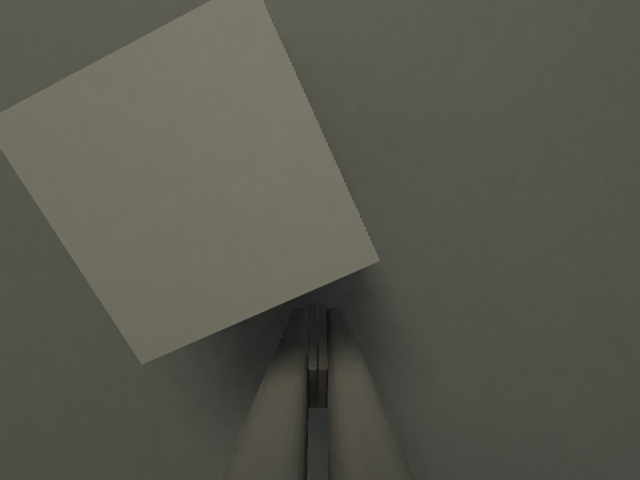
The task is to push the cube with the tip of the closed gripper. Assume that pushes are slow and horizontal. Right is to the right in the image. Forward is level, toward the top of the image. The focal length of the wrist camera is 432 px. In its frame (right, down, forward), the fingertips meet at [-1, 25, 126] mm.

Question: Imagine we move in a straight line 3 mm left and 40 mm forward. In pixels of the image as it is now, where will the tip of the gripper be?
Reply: [305, 189]

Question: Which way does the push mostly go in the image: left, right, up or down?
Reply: up

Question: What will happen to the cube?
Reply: It slides, and turns counterclockwise by about 25° (seen from above).

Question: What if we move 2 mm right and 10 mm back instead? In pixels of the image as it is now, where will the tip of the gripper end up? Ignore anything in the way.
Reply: [326, 357]

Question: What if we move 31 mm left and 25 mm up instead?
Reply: [186, 376]
